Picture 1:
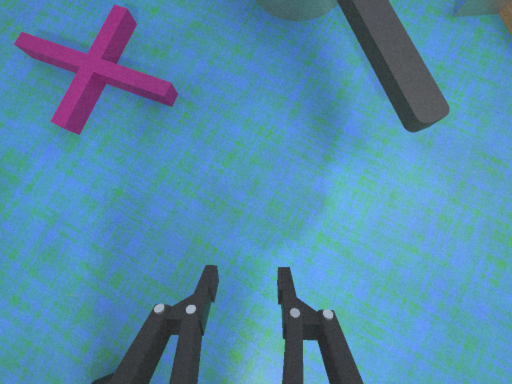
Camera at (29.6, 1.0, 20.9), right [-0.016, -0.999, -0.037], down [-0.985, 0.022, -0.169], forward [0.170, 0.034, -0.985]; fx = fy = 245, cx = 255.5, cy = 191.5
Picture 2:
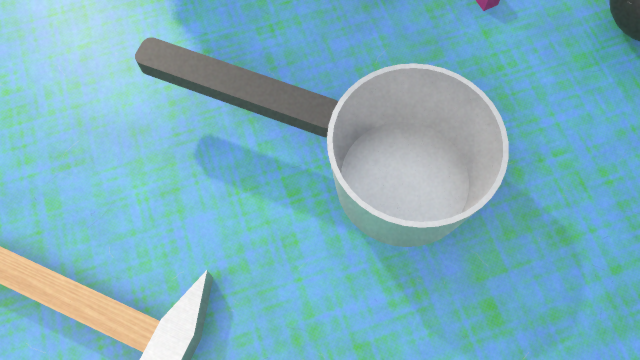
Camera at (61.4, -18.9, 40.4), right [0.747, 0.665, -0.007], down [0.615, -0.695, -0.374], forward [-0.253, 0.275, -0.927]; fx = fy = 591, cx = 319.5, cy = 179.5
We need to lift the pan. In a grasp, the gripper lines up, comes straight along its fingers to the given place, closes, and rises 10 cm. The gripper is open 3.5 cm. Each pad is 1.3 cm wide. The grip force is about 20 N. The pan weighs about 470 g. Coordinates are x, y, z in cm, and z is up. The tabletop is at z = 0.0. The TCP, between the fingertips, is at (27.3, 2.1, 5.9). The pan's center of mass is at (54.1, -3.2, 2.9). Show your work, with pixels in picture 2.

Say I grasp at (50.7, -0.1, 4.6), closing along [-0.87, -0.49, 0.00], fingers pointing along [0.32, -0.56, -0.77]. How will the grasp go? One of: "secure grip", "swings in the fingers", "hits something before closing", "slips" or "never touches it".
Open fingertips: (362, 85) and (412, 94)
Their height above the table: 4.6 cm
Way in: a finger hits the pan at (429, 65).
Answer: hits something before closing
